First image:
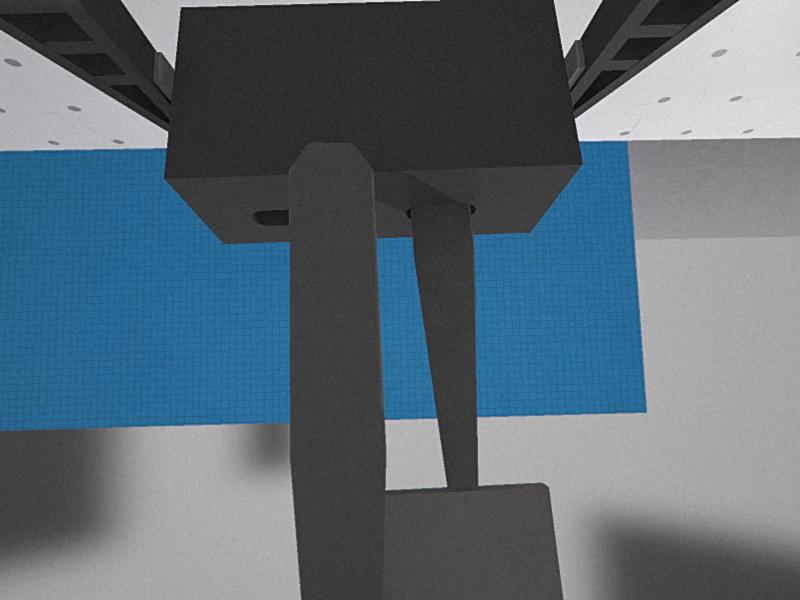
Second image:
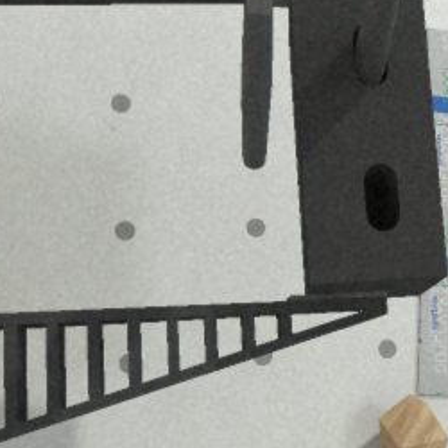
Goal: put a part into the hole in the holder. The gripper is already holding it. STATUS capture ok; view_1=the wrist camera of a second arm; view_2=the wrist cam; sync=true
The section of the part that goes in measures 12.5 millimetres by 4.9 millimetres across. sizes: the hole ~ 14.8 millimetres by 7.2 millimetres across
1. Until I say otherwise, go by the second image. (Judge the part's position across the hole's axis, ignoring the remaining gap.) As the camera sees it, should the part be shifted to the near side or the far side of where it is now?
the near side
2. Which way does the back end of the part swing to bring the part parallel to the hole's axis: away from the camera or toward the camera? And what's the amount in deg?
1° toward
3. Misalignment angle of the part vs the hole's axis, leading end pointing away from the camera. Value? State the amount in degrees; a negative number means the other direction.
-1
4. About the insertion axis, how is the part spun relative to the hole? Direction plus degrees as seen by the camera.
CW 5°
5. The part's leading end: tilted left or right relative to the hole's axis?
Left
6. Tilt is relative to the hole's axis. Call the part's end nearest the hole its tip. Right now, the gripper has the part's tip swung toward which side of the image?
Left
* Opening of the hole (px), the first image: [287, 217]
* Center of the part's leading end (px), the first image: [331, 148]
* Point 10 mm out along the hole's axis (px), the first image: [286, 262]
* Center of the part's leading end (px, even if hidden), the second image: [254, 146]
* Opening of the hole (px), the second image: [381, 197]
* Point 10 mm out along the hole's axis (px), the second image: [387, 185]
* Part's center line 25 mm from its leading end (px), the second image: [255, 104]
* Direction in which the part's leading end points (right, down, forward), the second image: [-0.07, 0.15, 0.99]
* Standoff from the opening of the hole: 2 mm
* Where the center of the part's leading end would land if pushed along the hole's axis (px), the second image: [254, 149]
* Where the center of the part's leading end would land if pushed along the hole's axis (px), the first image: [330, 138]
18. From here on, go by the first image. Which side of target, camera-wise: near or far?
Near.
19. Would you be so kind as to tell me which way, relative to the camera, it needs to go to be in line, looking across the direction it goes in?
Away from the camera
